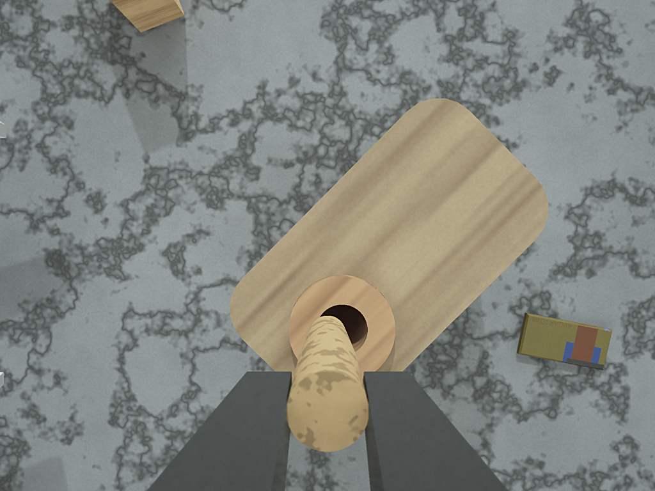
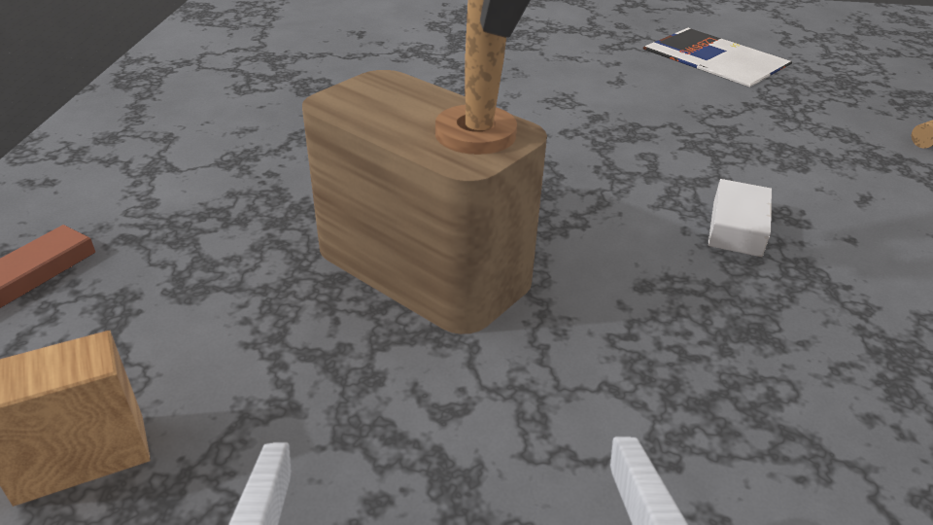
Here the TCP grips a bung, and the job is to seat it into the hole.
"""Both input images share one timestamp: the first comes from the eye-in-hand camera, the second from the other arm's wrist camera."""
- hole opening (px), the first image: (341, 330)
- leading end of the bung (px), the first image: (327, 333)
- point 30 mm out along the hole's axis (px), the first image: (346, 369)
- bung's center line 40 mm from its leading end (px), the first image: (327, 407)
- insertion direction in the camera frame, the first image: [0.00, -0.04, 1.00]
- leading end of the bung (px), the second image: (479, 123)
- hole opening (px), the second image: (476, 122)
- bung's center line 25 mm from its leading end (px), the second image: (485, 43)
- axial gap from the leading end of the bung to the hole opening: 1.3 mm
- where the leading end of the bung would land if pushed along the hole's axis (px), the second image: (479, 127)
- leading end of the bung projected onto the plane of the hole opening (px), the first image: (327, 332)

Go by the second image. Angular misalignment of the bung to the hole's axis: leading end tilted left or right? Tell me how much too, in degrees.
left, 2°

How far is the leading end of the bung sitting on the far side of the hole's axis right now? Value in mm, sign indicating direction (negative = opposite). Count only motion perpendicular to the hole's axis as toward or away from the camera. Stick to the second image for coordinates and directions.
-3.3

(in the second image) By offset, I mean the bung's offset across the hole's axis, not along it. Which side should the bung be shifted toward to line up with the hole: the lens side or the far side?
the far side

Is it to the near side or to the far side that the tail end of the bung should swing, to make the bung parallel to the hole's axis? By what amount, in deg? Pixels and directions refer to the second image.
0°
